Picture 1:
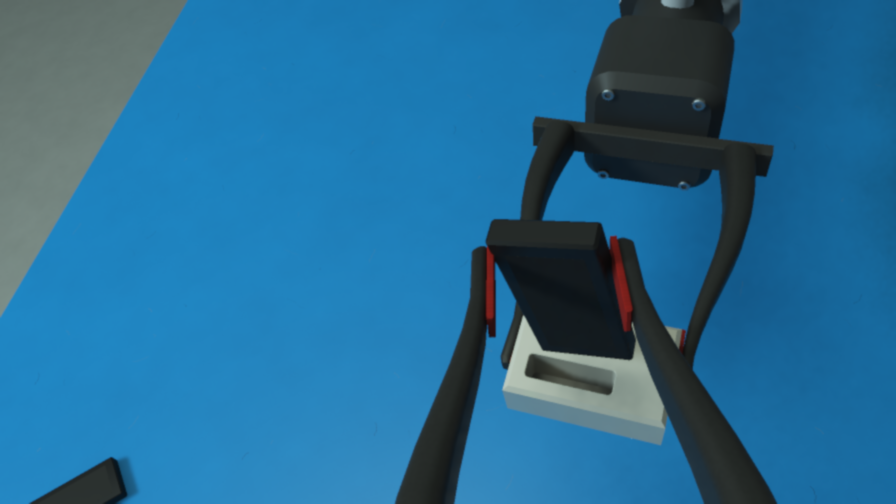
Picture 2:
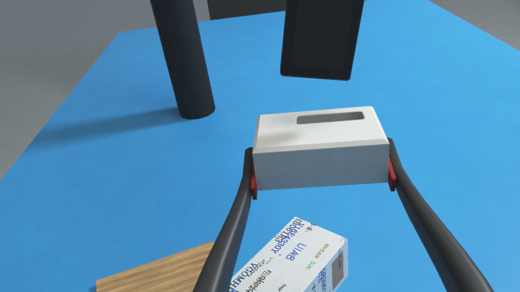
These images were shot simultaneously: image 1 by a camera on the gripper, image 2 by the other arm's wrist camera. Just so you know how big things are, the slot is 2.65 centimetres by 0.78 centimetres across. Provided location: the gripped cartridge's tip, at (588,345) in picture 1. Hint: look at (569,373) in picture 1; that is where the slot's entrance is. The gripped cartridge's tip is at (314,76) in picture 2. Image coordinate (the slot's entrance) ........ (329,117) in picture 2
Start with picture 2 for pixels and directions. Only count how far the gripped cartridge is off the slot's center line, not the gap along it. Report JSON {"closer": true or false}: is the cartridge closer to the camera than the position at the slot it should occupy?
{"closer": true}
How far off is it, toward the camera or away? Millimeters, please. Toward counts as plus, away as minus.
+3 mm
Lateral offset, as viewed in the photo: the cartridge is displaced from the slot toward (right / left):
Left
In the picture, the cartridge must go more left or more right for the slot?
More right
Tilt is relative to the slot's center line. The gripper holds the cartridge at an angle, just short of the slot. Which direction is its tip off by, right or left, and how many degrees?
Left, 10 degrees
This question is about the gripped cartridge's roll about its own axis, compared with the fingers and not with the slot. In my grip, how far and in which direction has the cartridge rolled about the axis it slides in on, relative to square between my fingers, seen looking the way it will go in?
16° clockwise
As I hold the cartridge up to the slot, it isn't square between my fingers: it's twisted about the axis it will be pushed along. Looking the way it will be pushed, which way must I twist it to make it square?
Counterclockwise
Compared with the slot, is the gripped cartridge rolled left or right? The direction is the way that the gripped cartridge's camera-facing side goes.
right
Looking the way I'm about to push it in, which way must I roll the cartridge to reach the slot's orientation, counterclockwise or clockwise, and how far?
Clockwise, 2°.
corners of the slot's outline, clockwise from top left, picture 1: (530,352), (616,371), (611,395), (523,375)
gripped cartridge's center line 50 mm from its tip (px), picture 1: (548,247)
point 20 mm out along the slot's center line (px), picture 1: (567,346)
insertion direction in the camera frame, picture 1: [0.16, 0.51, 0.84]
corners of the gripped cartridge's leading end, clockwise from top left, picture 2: (281,71), (345,75), (347,81), (282,76)
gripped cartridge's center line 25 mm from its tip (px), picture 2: (323,7)
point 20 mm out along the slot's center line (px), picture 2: (327,69)
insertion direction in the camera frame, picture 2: [0.11, 0.88, 0.47]
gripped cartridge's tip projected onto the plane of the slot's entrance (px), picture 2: (316,121)
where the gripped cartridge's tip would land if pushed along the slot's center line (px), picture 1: (588,370)
